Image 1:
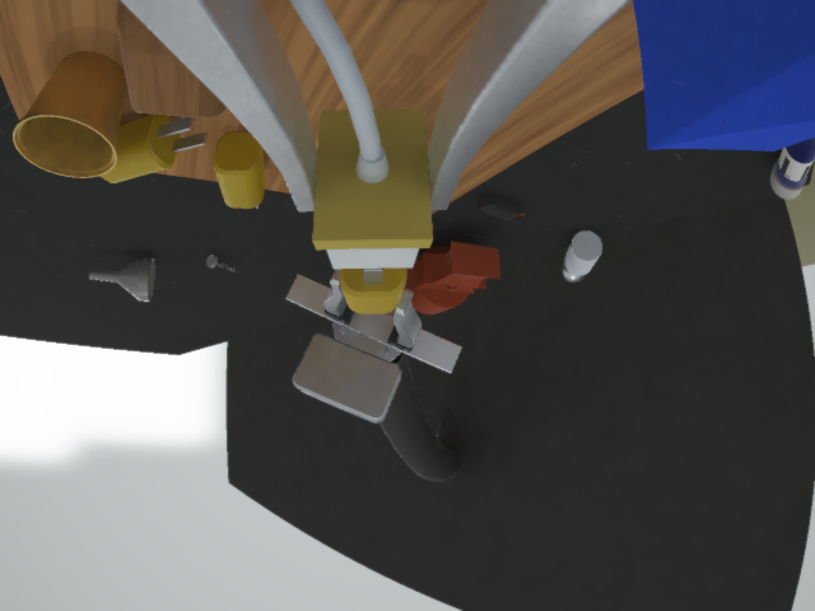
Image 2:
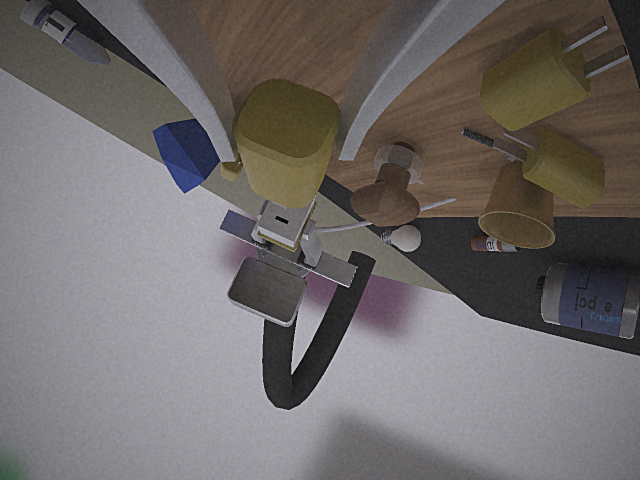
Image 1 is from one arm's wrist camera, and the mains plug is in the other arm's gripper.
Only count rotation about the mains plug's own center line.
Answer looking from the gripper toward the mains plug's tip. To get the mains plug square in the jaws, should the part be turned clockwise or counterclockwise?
Counterclockwise
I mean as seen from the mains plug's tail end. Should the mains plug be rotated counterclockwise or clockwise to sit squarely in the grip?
Counterclockwise
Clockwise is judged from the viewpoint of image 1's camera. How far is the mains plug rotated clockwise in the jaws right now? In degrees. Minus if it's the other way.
-26
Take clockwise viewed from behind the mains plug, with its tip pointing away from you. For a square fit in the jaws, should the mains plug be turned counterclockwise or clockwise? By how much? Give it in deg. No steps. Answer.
Counterclockwise, 26°
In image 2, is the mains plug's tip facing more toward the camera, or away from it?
Away
